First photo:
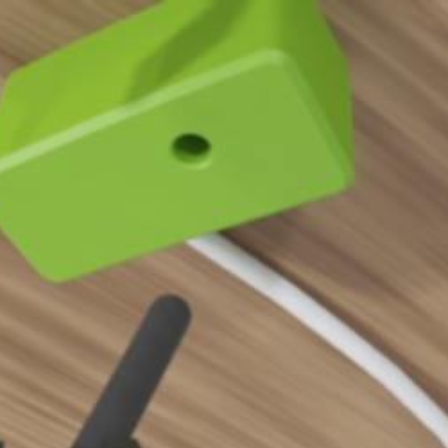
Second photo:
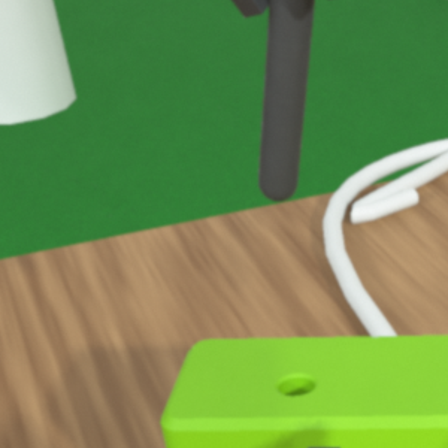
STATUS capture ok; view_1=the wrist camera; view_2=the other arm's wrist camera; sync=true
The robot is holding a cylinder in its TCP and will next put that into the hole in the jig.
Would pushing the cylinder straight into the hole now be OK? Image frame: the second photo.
No. Swing the cylinder's rear end 10 deg left and 10 deg to the far side, pivoting on its tip. Shift the cylinder 0.0005 m left and 0.0028 m to the near side. Then slide it straight in.
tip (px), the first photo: [177, 301]
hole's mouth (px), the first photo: [192, 151]
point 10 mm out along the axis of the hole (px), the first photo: [186, 184]
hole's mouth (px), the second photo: [296, 384]
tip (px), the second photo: [276, 198]
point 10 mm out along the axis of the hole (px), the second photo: [290, 340]
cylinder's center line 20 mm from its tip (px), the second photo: [285, 90]
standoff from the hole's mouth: 0.0371 m
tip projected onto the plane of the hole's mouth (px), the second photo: [298, 377]
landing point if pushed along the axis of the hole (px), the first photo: [199, 162]

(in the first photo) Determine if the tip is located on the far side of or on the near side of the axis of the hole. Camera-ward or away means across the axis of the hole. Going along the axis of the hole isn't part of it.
far side
